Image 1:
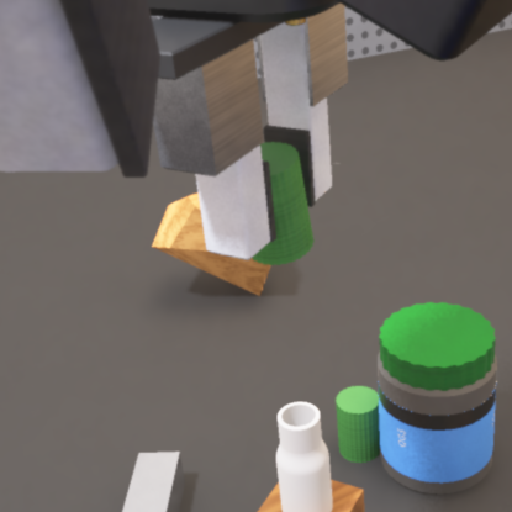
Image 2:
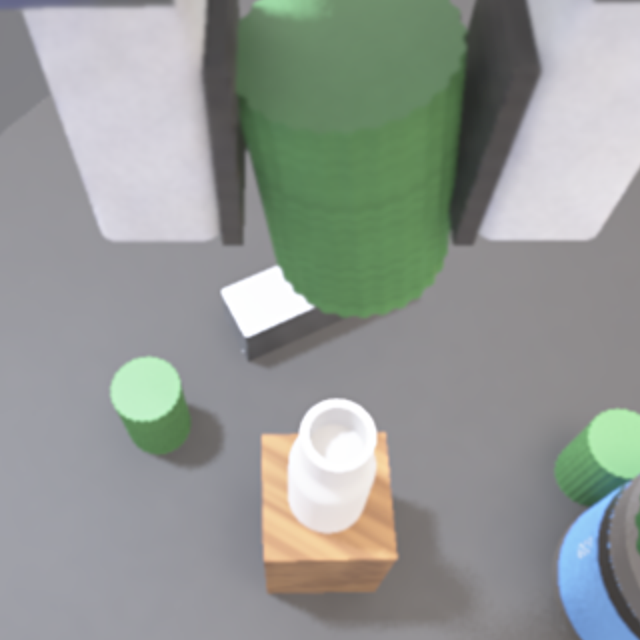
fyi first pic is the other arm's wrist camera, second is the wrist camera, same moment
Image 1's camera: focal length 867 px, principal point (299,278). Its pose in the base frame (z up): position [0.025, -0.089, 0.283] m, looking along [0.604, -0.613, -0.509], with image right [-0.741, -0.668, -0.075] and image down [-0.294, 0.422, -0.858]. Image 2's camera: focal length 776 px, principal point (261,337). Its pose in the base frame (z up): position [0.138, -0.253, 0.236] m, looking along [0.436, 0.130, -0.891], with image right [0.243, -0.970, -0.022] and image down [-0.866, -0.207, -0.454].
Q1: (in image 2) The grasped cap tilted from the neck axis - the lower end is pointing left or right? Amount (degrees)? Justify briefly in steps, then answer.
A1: Lower end at (360,243)
20 mm back along its center line: (350,123)
If it were straight, that would be at (379,125)
The difference has a component of 28.8 px left
At about 10.51 px/mm, that's 28.8 / 10.51 = 2.7 mm
Its back end leans asin(2.7 / 20) = 8° that way, so its lower end points right
So: Right, 8 degrees
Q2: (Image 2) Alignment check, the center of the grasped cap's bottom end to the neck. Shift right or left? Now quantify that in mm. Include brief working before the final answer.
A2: Lower end at (360,243), neck at (338,434)
Gap along the axis ≈ 67.9 mm
Pushed straight on, it lands at (328,437)
Its miss has a component of 8.8 px left
Scale that way ≈ 5.13 px/mm
Offset = 8.8 / 5.13 = 1.7 mm
So: Right, 1.7 mm
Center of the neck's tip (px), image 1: (298,415)
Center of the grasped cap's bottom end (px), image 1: (280,245)
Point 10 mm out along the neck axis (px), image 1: (296,392)
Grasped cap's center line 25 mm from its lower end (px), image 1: (265,174)
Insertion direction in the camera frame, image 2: [0.02, 0.45, 0.89]
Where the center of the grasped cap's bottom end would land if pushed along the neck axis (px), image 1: (297,419)
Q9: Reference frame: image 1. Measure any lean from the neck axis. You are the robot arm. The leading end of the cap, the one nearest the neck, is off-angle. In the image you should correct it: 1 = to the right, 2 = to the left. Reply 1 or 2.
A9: 2
